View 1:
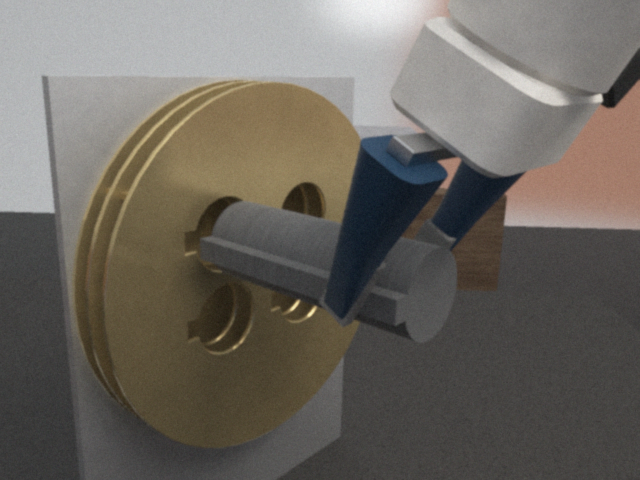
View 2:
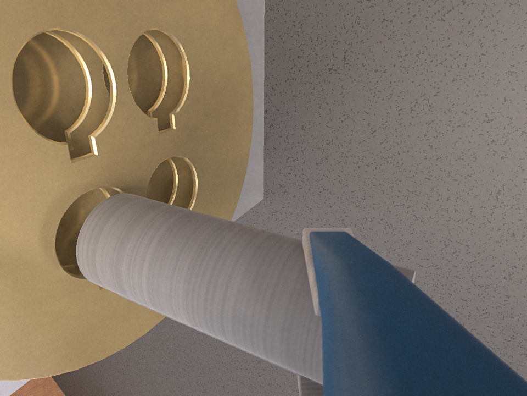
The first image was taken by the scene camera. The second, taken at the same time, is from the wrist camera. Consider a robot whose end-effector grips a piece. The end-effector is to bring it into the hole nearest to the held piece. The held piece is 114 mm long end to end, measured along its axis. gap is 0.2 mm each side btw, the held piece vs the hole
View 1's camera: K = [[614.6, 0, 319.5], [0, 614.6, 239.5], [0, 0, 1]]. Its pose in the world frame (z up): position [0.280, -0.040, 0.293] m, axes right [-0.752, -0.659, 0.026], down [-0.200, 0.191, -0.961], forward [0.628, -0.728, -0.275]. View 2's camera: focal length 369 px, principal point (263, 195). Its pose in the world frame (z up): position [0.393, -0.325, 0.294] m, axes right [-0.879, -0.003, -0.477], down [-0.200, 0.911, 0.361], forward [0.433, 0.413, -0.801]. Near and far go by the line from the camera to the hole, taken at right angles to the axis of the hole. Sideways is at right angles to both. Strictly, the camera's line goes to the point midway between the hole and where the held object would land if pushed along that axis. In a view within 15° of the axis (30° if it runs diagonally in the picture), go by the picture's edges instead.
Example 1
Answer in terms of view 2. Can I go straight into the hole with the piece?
Yes. It's lined up and straight, so slide it straight in.
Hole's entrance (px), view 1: (226, 234)
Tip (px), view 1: (240, 238)
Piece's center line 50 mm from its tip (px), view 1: (312, 259)
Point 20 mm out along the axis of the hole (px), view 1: (251, 242)
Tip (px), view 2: (118, 239)
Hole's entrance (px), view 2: (100, 232)
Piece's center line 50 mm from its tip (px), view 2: (216, 273)
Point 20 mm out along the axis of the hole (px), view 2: (133, 244)
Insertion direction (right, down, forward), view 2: [-0.88, -0.20, 0.43]
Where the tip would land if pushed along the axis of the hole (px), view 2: (100, 232)
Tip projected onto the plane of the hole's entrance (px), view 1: (226, 234)
